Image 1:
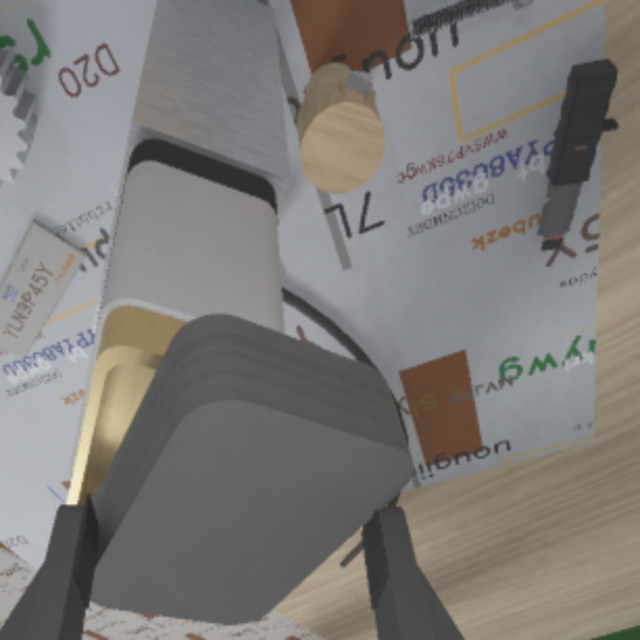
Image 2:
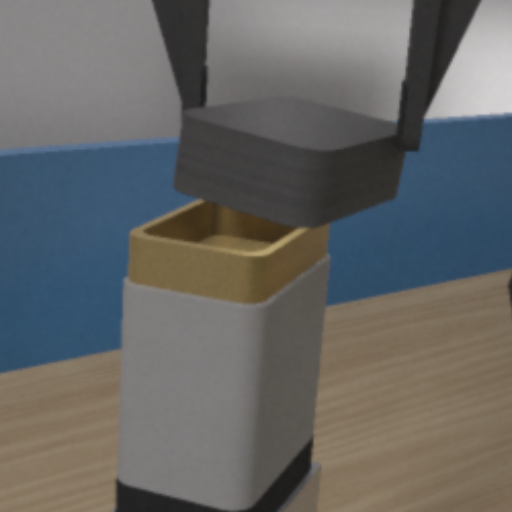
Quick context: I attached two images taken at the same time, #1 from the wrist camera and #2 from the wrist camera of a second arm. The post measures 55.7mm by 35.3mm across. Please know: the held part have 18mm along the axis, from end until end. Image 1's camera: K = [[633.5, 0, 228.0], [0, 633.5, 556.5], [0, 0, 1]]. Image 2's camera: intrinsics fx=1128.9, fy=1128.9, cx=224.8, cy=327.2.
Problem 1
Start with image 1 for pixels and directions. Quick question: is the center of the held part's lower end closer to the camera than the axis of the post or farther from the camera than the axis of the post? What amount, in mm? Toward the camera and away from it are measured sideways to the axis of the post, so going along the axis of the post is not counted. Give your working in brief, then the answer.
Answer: Image 1: leading end at [223, 461], post at [162, 467]
Image 2: leading end at [289, 191], post at [235, 222]
Let g be the gap along the axis, d the offset away from image 1's camera, and s the offset to the right in image 1
s ≈ 12.1 mm
In image 1 it looks -2.3 mm out along the axis: 0.74 g + 0.67 d - 0.04 s = -2.3
In image 2 it looks 8.6 mm out along the axis: 0.97 g - 0.24 d - 0.03 s = 8.6
Solving: g = 6.7 mm, d = -10.1 mm
So: 10.1 mm closer
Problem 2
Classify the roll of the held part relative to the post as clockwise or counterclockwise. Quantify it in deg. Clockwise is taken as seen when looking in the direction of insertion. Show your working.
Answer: Across its leading end, its midline runs from [123, 435] to [310, 484]
Matched to the post, that would run from [119, 445] to [316, 476]
So it's rolled about 8° clockwise
So: 8° clockwise
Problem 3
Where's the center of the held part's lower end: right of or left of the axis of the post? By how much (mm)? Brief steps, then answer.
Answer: Leading end at [223, 461], post at [162, 467]
Gap along the axis ≈ 6.7 mm
Pushed straight on, it lands at [223, 436]
Its miss has a component of 59.2 px right
Scale that way ≈ 4.9 px/mm
Offset = 59.2 / 4.9 = 12.1 mm
So: 12.1 mm right
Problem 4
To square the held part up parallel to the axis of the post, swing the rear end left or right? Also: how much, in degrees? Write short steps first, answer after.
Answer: Leading end at [223, 461]
10 mm back along its center line: [228, 503]
If it were straight, that would be at [222, 502]
The difference has a component of 5.5 px right
At about 5.43 px/mm, that's 5.5 / 5.43 = 1.0 mm
Its rear end leans asin(1.0 / 10) = 6° that way, so its leading end points left
So: 6° left
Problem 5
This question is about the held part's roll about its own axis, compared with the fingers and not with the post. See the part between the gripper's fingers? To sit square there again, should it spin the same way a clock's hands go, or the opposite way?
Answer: It should spin the opposite way to a clock's hands, by 26°.
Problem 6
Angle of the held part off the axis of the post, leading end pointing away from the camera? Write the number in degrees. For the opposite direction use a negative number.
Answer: -1
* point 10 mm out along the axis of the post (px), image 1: [159, 504]
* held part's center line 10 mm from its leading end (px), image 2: [296, 153]
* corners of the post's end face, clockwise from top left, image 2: [121, 234], [214, 192], [335, 210], [261, 258]
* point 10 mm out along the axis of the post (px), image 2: [238, 182]
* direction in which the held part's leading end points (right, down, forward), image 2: [-0.16, 0.92, 0.36]
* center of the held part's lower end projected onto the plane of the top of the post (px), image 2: [287, 217]
